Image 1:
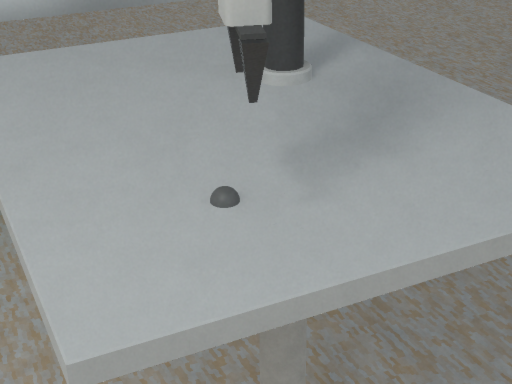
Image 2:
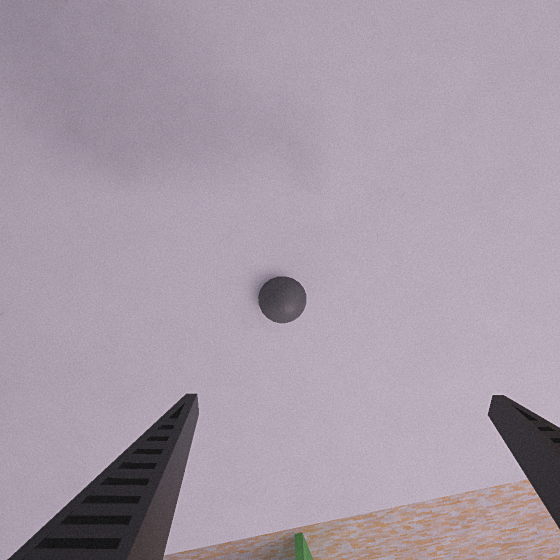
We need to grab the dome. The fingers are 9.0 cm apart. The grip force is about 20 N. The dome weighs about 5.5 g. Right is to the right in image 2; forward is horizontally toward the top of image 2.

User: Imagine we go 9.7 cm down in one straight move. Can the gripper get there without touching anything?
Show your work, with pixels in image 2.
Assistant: Path of the gripper's tip: (344, 404) to (315, 288)
Height above the table: 13.4 cm to 3.8 cm
Nothing is in the way.
Answer: Yes
